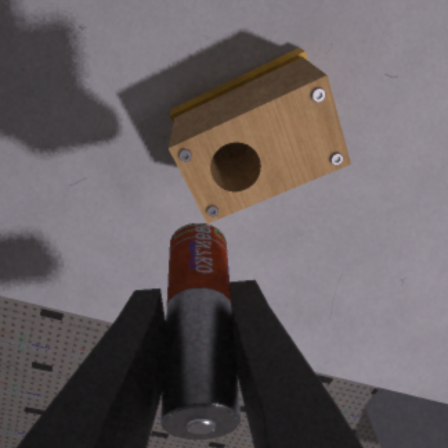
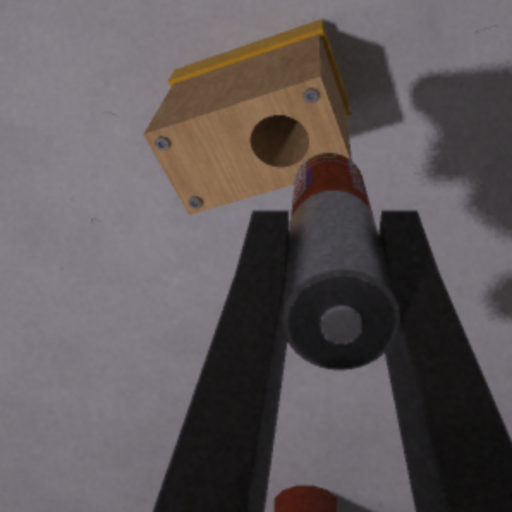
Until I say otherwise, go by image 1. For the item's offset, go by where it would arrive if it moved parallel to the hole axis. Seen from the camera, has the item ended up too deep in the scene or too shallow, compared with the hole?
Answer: Too deep

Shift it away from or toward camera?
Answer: Toward

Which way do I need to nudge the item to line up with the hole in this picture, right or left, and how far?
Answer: Right, 17.5 mm

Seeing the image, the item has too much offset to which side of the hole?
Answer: The left

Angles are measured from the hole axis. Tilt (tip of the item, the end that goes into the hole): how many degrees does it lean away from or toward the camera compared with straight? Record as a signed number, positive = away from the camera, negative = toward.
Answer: -12°

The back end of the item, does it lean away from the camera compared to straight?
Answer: Yes

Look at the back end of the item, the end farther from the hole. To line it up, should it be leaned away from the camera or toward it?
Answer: Toward it
